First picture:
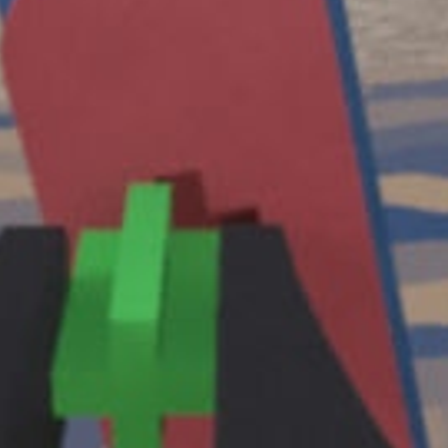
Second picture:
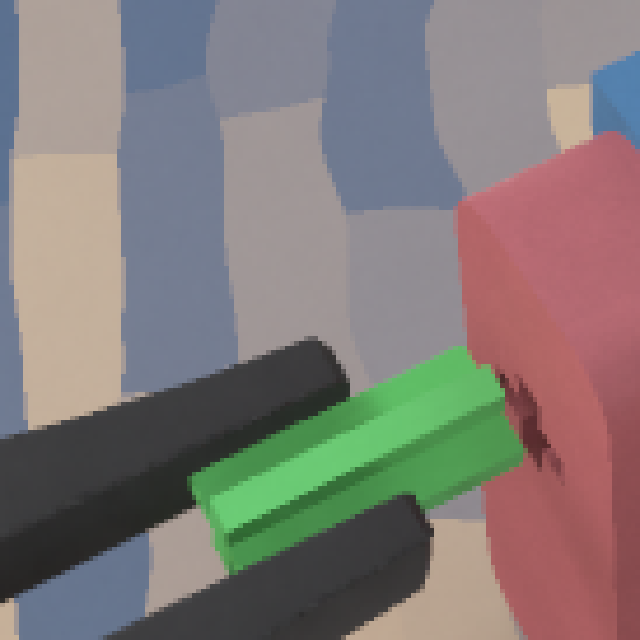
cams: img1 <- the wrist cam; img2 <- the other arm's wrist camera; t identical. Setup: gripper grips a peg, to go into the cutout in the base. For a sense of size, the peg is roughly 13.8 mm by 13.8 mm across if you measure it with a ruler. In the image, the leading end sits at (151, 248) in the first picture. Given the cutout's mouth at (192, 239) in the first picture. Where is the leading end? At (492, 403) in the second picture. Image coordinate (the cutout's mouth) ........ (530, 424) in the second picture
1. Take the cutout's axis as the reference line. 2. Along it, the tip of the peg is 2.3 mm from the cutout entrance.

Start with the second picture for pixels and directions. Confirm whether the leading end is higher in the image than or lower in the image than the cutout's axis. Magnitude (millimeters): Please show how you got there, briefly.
Leading end at (492, 403), cutout at (530, 424)
Gap along the axis ≈ 2.3 mm
Pushed straight in, it lands at (511, 394)
Its miss has a component of 35.6 px toward the top of the picture
Scale that way ≈ 9.3 px/mm
Offset = 35.6 / 9.3 = 3.8 mm
Final answer: Higher, 3.8 mm

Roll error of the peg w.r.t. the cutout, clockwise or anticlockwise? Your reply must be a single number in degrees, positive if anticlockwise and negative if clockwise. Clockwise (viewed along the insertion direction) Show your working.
Across its leading end, its midline runs from (462, 350) to (524, 456)
Matched to the cutout, that would run from (462, 357) to (524, 450)
So it's rolled about 12° clockwise
Final answer: -12

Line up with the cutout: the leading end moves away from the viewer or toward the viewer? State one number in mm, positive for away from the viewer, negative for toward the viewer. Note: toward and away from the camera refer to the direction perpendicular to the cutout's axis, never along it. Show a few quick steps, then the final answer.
The second picture: leading end at (492, 403), cutout at (530, 424)
The first picture: leading end at (151, 248), cutout at (192, 239)
Let g be the gap along the axis, d the offset away from the second picture's camera, and s the offset downward in the second picture
s ≈ -3.8 mm
In the second picture it looks 2.6 mm out along the axis: 0.97 g + 0.23 d = 2.6
In the first picture it looks 1.2 mm out along the axis: 0.37 g + 0.9 d + 0.23 s = 1.2
Solving: g = 2.4 mm, d = 1.3 mm
Final answer: -1.3
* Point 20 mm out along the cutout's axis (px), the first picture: (187, 320)
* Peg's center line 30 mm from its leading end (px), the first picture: (136, 379)
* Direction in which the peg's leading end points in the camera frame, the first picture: [-0.01, -0.43, 0.90]
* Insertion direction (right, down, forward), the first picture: [-0.01, -0.43, 0.90]
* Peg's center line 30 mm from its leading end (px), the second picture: (243, 526)
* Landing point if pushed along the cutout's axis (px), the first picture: (152, 240)

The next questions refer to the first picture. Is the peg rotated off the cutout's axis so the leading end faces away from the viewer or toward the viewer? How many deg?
0°

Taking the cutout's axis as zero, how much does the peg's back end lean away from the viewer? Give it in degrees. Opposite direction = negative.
0
